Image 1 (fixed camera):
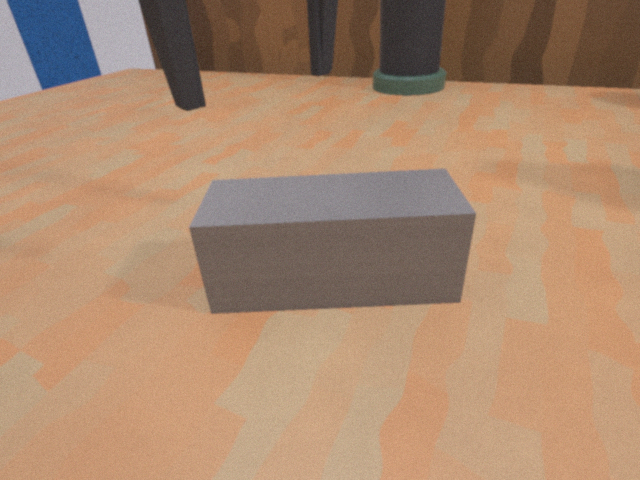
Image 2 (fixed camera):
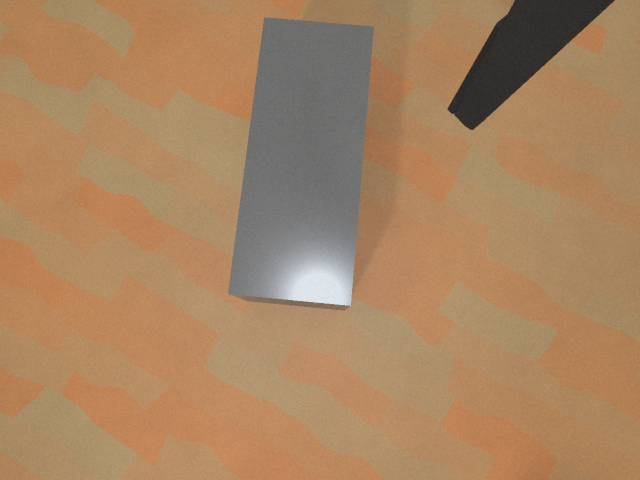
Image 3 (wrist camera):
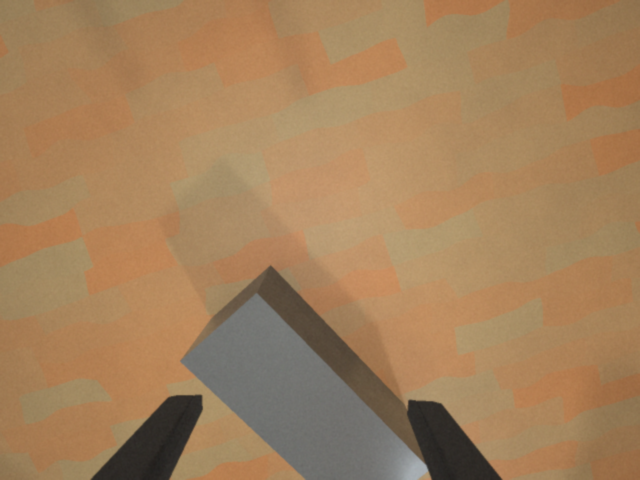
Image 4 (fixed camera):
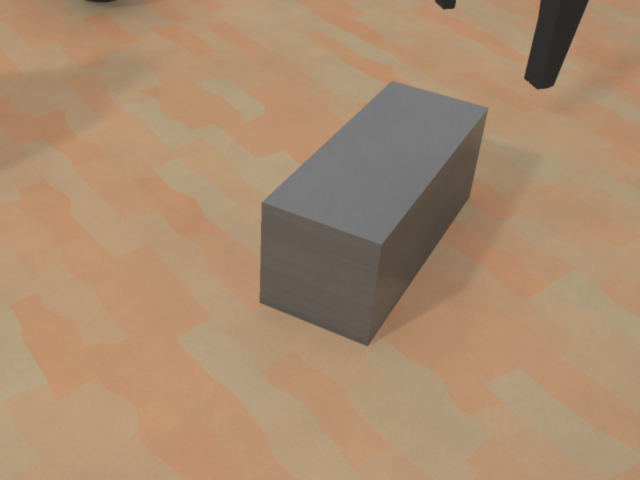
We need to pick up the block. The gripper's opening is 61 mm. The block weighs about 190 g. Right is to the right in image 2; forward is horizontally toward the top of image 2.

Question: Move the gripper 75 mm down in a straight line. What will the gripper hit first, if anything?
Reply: The block
